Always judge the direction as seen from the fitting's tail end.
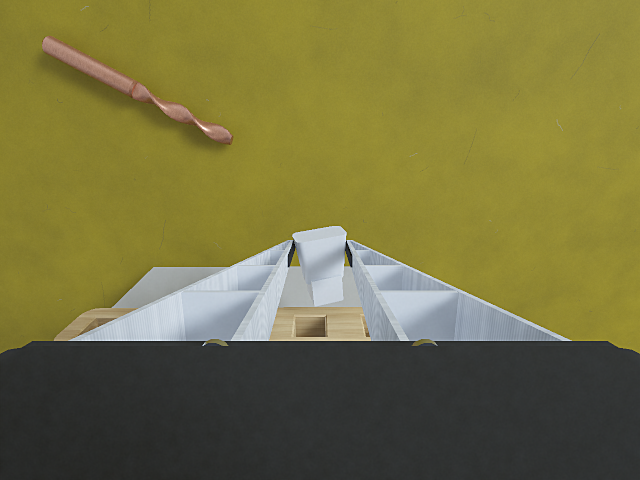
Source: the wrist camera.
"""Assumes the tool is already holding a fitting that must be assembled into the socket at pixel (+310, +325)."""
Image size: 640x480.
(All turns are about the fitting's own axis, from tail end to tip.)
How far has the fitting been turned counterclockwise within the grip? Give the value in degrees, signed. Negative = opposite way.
15

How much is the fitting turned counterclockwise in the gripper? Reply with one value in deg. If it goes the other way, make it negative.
15
